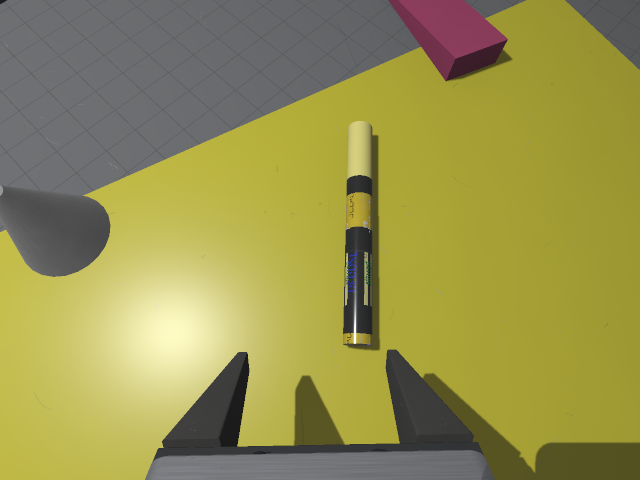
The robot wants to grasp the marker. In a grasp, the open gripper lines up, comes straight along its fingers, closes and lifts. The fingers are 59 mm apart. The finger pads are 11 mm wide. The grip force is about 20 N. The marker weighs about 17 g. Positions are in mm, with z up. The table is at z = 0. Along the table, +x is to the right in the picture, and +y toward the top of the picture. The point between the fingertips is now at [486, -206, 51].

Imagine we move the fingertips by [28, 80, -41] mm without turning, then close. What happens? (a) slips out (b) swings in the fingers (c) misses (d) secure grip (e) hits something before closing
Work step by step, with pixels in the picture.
Open fingertips: [315, 224] and [414, 223]
Their height above the table: 10 mm
Way in: clear.
The fingers overlap it by 14 mm from their tips.
Width at the pads: 15 mm
Once gripped, the pads press on it head-on.
Weight: about 17 g
Center of mass: [358, 224]
The pads can hold that.
Answer: d
